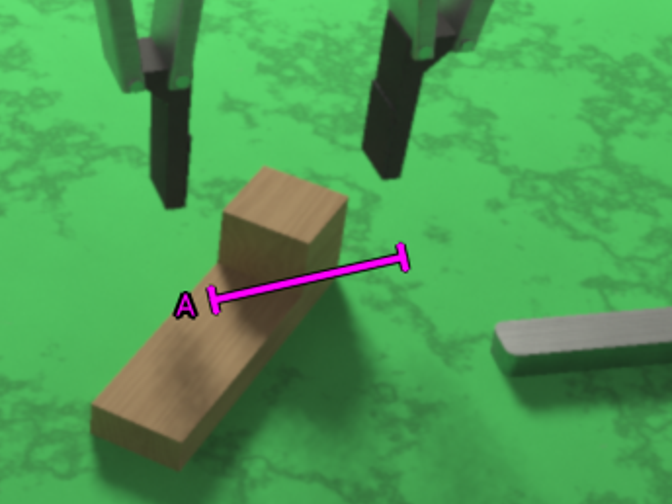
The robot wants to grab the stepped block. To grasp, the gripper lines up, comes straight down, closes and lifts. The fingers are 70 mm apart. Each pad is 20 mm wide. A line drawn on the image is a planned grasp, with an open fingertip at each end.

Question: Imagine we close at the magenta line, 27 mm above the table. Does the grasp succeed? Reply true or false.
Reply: false
